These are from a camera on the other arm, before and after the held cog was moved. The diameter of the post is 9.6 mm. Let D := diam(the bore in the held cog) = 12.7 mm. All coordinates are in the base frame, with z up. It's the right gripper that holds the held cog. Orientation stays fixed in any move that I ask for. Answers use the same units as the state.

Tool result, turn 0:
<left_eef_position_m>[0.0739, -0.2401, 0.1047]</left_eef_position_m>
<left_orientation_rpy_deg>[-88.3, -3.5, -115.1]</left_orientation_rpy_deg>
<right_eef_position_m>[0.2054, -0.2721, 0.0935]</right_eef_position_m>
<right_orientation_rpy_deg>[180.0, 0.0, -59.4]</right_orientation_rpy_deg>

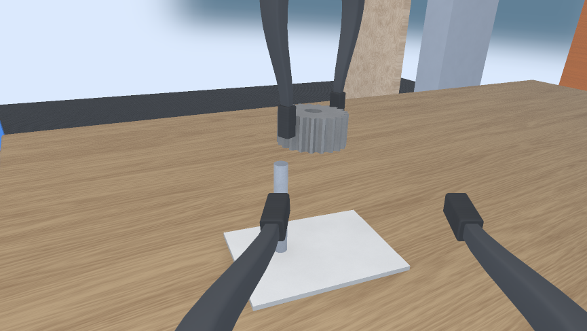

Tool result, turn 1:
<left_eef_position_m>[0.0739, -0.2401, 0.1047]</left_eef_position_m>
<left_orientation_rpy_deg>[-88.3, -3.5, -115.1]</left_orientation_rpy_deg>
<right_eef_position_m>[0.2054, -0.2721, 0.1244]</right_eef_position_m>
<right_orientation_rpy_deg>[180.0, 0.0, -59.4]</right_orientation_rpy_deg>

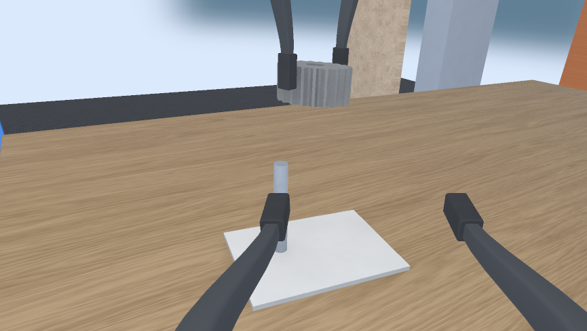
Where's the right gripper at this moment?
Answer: [0.2054, -0.2721, 0.1244]
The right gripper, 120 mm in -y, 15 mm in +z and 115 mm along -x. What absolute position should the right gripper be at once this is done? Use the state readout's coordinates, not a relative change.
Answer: [0.0904, -0.3921, 0.1394]
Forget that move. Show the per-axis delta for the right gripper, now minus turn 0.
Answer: [0.0000, 0.0000, 0.0309]
